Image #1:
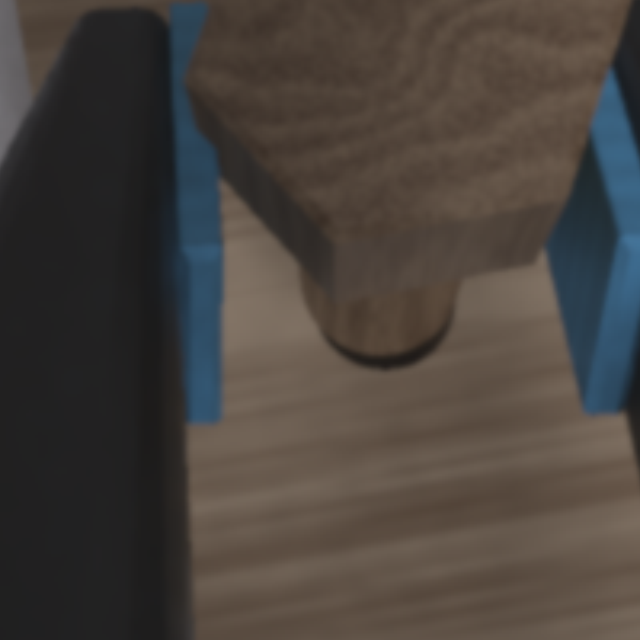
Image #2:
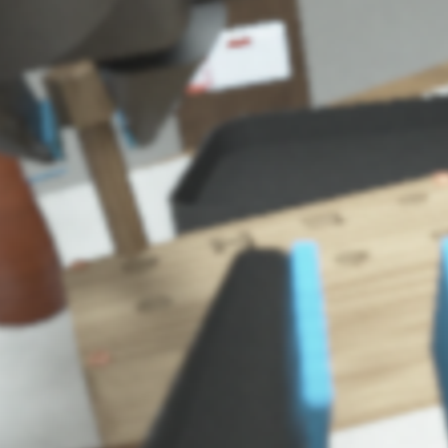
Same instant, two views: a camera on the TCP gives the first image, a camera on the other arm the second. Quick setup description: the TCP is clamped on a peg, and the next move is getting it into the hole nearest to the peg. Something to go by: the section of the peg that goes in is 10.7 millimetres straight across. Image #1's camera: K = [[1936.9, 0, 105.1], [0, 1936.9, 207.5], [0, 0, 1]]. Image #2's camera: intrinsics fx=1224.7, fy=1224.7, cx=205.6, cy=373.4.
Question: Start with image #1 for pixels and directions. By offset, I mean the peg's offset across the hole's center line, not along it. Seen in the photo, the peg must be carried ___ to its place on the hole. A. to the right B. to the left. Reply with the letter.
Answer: A

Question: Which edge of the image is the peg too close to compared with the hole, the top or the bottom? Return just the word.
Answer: bottom

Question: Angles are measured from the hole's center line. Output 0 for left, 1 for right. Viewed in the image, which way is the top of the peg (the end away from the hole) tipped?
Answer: 0

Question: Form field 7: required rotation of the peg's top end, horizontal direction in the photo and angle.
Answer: Right, 5°
